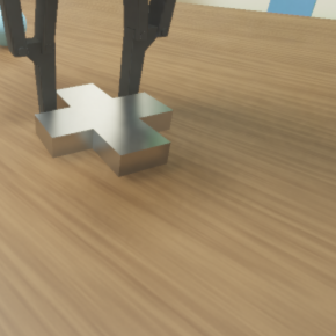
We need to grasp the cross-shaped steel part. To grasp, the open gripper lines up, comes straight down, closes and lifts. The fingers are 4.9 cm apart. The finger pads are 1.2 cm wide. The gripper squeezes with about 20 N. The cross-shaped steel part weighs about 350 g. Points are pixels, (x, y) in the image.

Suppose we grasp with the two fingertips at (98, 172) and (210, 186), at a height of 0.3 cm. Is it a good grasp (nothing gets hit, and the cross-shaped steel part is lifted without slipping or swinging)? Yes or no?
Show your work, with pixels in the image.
Way in: clear.
The fingers overlap it by 1.0 cm from their tips.
They only catch its edge, so the first finger pushes it aside.
Answer: No
